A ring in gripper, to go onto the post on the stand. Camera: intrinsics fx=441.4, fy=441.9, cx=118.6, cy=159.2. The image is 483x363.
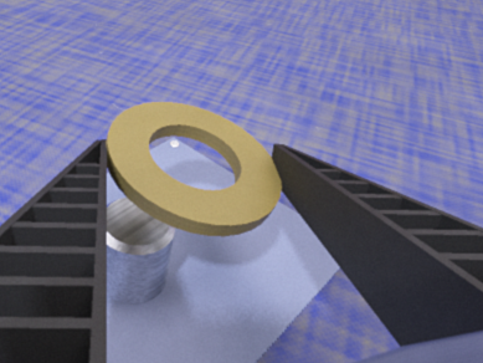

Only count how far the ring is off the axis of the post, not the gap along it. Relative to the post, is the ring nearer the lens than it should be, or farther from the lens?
Farther

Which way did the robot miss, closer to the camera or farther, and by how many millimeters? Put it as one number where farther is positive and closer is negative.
+12.6 mm

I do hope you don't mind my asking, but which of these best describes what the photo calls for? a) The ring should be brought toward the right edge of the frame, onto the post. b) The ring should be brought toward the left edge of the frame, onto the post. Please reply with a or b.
b

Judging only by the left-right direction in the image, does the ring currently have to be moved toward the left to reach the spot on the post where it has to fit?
Yes

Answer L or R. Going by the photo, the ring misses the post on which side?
R

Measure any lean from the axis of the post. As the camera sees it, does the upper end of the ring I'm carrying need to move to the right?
No
